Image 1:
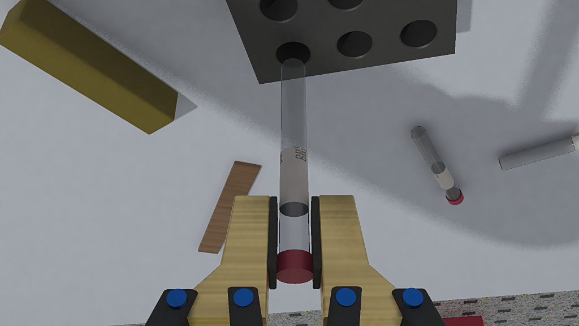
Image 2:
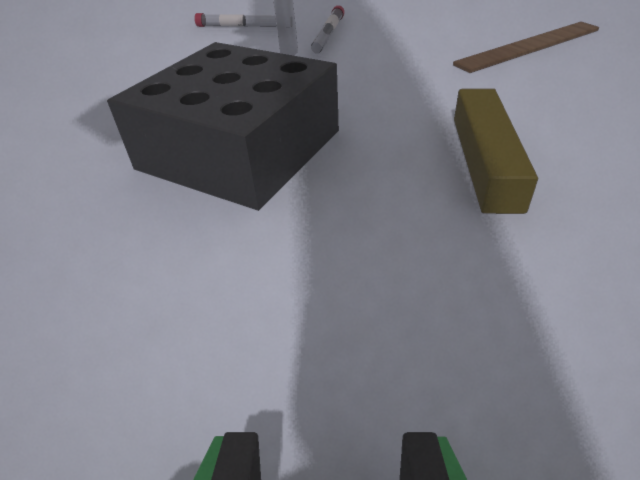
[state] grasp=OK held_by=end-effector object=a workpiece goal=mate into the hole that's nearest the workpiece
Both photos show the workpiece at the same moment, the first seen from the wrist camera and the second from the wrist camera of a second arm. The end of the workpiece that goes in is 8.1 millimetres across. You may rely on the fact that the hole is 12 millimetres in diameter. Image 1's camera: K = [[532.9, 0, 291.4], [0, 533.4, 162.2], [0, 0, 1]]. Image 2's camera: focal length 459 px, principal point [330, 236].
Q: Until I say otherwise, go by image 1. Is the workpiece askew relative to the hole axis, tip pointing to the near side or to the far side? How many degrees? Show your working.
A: If it were straight, the workpiece would be seen about 46° from end-on
It's seen about 44° from end-on
Its back end leans 46 - 44 = 2° to the near side, so its tip points to the far side
=> far side, 2°

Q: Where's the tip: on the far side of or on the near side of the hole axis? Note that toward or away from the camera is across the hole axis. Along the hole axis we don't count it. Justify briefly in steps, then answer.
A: Image 1: tip at [293, 66], hole at [293, 55]
Image 2: tip at [289, 52], hole at [293, 66]
Let g be the gap along the axis, d the offset away from image 1's camera, and s the offset to the right in image 1
s ≈ -0.1 mm
In image 1 it looks 3.5 mm out along the axis: 0.7 g + 0.71 d = 3.5
In image 2 it looks -1.3 mm across the axis (right is positive): 0.72 d - 0.7 s = -1.3
Solving: g = 6.9 mm, d = -1.9 mm
=> near side
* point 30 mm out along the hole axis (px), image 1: [293, 123]
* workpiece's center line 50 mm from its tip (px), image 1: [294, 191]
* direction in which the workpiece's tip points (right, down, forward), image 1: [0.00, -0.81, 0.58]
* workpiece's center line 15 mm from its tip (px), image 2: [285, 16]
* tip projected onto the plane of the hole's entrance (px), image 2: [290, 68]
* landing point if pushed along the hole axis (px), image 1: [293, 51]

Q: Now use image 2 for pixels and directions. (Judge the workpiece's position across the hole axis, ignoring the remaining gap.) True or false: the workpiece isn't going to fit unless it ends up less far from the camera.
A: False
